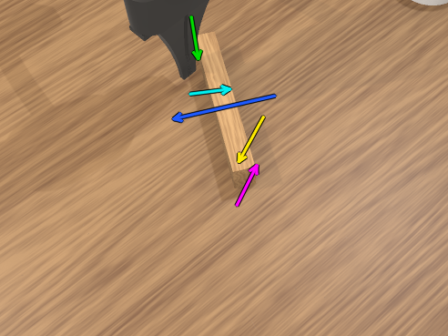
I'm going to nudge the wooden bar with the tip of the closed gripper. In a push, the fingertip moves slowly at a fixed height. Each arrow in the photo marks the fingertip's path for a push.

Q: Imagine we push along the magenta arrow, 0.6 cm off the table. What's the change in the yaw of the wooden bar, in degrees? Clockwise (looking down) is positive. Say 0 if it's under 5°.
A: -11
